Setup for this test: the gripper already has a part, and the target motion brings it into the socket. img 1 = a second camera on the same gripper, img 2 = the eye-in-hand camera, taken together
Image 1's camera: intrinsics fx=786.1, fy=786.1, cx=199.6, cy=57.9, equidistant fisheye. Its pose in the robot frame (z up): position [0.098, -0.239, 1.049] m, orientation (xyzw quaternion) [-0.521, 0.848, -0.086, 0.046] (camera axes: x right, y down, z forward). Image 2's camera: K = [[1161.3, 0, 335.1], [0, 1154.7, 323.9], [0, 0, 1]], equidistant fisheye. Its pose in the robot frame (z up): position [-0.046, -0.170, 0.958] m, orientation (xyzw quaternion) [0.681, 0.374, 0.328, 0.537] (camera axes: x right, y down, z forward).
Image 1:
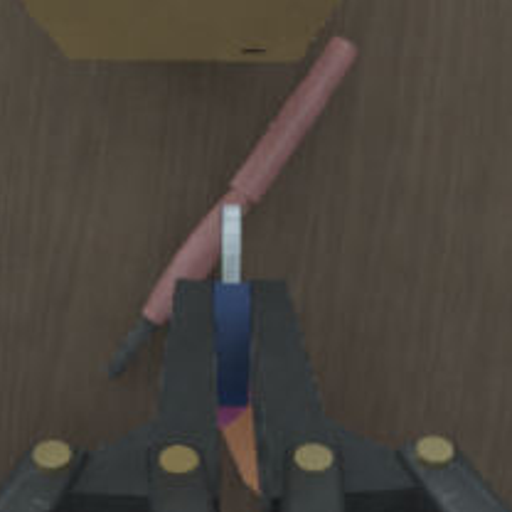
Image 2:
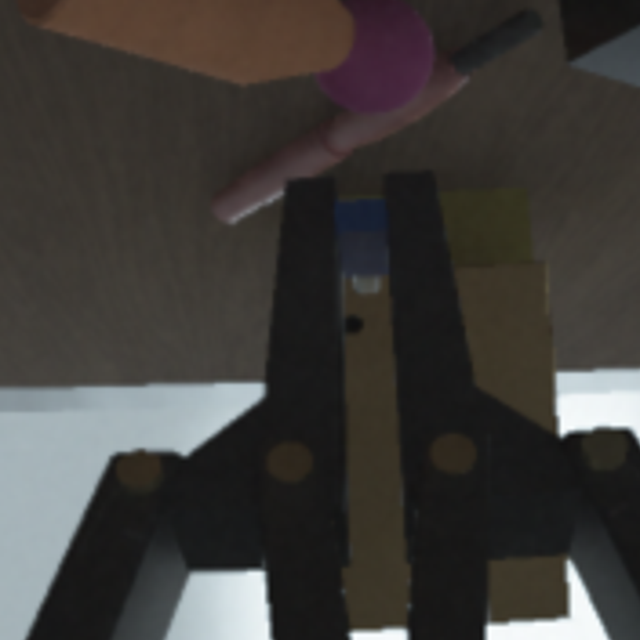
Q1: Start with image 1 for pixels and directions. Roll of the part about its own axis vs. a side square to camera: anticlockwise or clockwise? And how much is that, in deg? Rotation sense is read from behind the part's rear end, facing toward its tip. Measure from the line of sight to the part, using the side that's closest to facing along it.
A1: Can't tell exactly from this view: probably between 20 degrees clockwise and 30 degrees anticlockwise. I'd look again from closer, or from another side.
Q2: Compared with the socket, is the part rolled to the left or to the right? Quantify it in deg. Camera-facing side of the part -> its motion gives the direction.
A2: Unclear from this view: somewhere between 22 degrees left and 16 degrees right. A closer look or another angle would help.
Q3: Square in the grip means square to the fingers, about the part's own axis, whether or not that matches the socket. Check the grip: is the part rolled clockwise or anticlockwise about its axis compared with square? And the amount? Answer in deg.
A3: Can't tell exactly from this view: probably between 30 degrees clockwise and 8 degrees anticlockwise. A closer look or another angle would help.
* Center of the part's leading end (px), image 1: x=232, y=206
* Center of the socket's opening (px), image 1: x=253, y=51
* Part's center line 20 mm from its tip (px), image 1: x=231, y=325
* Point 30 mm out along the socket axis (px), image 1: x=253, y=229
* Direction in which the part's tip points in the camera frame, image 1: [0.01, -0.98, 0.19]
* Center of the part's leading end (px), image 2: x=367, y=285
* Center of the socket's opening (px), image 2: x=349, y=324
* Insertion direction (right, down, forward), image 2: [0.05, 0.21, 0.98]
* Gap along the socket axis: 26.1 mm
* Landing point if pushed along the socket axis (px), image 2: x=370, y=323
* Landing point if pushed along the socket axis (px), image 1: x=232, y=51
